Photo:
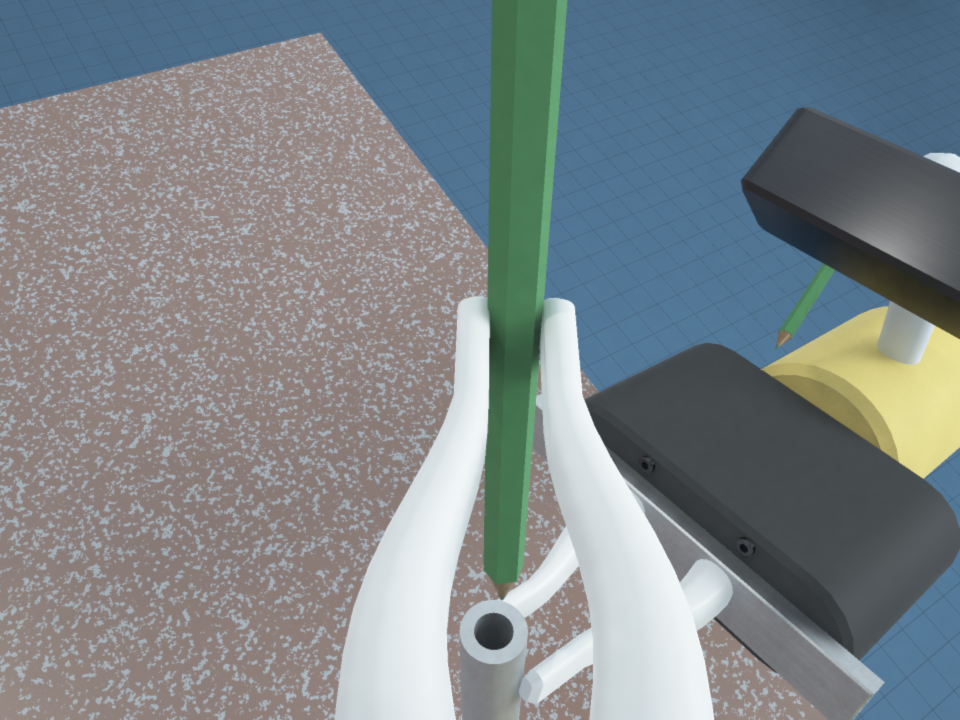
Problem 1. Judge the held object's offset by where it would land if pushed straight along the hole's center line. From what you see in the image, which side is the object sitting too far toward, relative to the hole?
The right
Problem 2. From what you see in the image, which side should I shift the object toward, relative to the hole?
The left
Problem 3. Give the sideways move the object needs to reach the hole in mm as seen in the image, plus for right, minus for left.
-1.4 mm
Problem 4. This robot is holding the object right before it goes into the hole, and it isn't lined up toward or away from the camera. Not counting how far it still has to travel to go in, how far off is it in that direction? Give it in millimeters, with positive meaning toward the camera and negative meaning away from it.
-2.3 mm
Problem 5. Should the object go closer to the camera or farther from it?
Closer
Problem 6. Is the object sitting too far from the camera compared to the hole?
Yes
